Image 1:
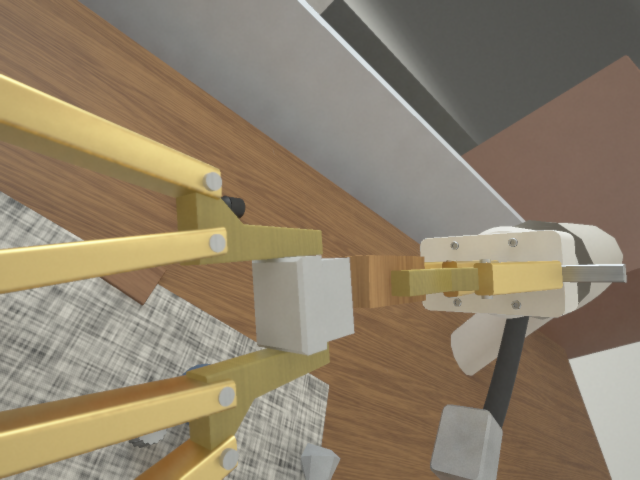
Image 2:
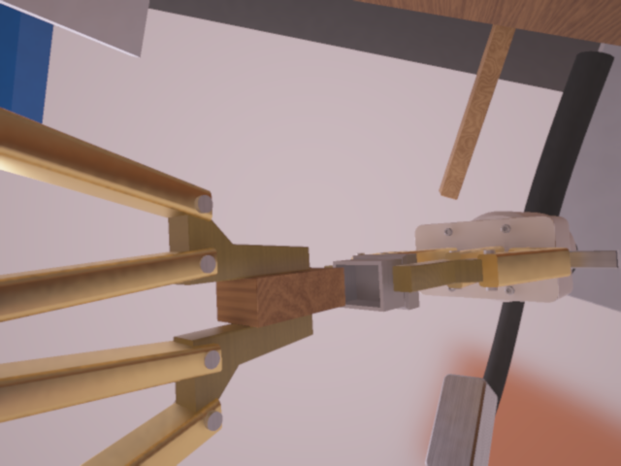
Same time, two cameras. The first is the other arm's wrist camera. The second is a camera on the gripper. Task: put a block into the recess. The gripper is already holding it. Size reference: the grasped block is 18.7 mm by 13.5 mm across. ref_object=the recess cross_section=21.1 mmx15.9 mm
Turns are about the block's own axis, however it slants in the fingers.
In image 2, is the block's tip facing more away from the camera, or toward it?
away
